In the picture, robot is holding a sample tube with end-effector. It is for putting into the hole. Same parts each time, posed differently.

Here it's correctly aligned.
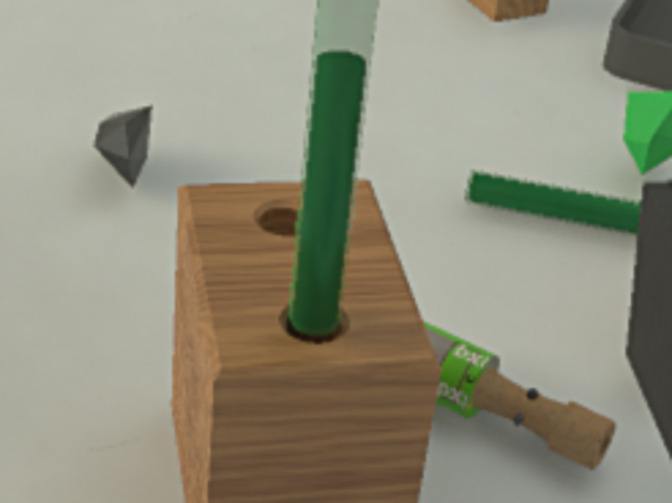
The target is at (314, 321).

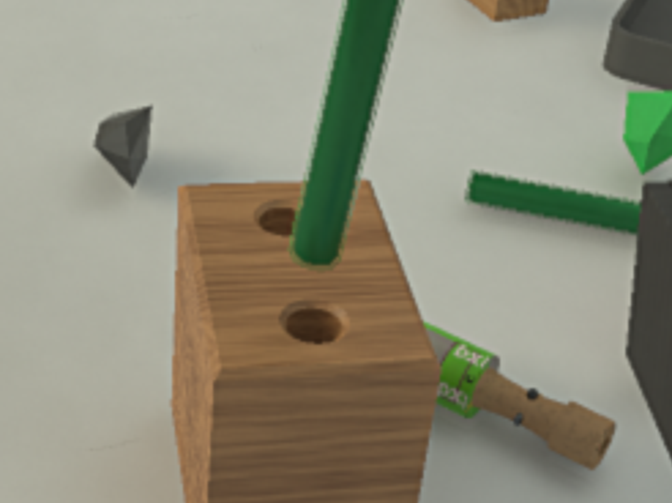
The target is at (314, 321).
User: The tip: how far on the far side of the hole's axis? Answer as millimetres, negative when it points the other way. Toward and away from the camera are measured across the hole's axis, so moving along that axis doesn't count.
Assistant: 3.4
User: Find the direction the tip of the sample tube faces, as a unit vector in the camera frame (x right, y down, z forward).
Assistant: [-0.18, 0.83, 0.52]

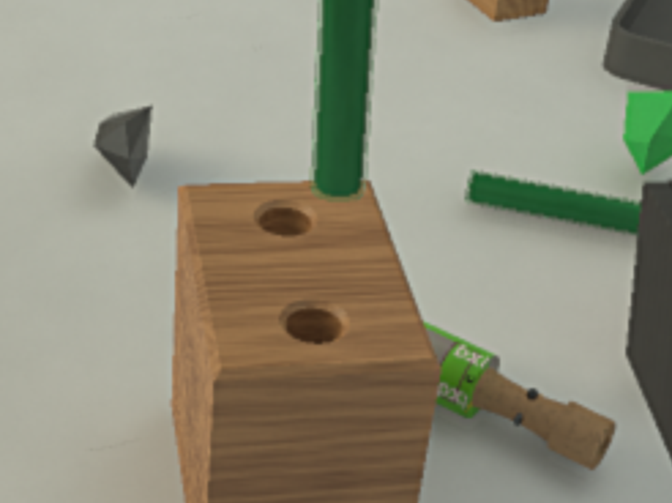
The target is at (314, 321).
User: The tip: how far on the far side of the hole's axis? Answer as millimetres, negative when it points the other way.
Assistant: 0.7
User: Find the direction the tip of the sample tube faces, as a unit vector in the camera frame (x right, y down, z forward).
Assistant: [-0.04, 0.89, 0.46]

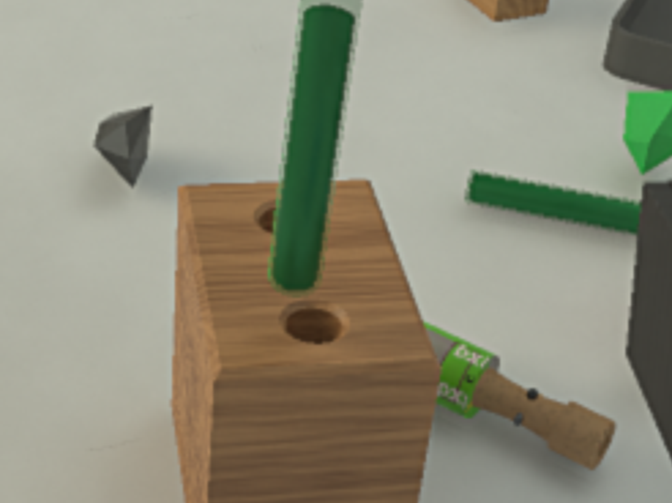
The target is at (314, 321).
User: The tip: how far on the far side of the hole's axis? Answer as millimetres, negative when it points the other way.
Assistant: -1.1
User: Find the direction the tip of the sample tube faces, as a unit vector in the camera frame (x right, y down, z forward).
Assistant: [-0.11, 0.79, 0.60]

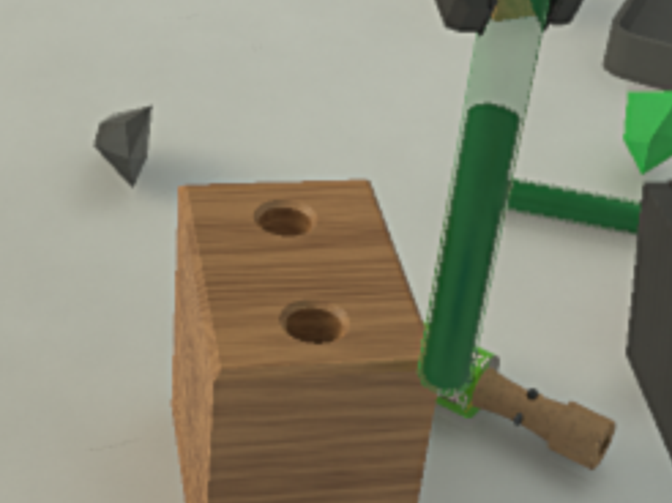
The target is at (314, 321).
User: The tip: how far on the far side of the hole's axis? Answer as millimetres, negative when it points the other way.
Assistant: -11.5
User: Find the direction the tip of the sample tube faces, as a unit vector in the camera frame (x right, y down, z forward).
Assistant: [-0.09, 0.81, 0.58]

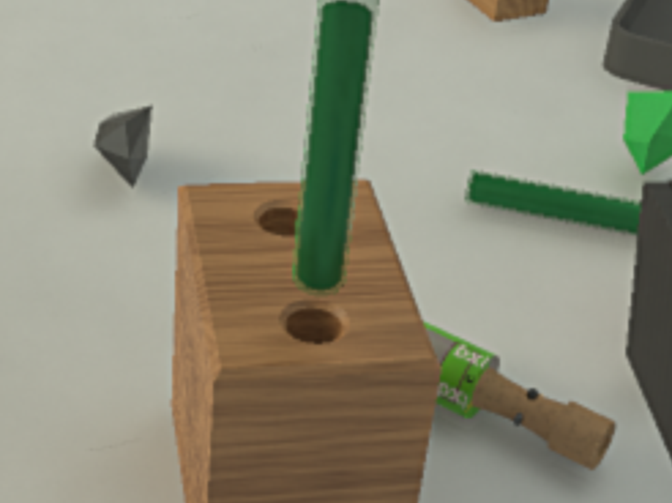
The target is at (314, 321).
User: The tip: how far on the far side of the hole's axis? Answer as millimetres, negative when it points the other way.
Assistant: -0.4
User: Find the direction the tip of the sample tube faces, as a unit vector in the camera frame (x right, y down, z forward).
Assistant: [-0.08, 0.81, 0.58]

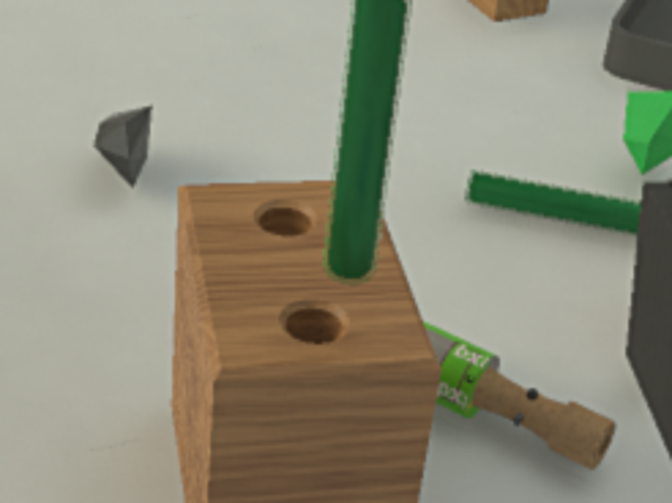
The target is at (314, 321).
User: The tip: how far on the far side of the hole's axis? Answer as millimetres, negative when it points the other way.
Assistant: 2.3
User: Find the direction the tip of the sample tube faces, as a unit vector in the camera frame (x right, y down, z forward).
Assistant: [-0.08, 0.81, 0.58]

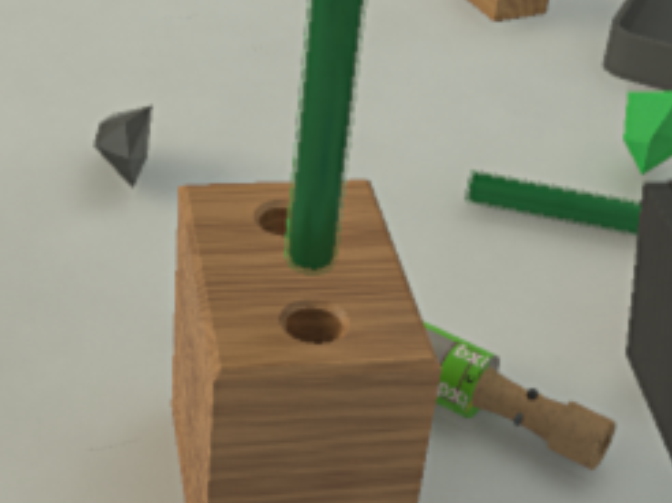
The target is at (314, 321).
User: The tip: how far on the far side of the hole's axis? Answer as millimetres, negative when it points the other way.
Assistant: 3.9
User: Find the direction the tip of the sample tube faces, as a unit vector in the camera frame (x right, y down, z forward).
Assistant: [-0.08, 0.81, 0.58]
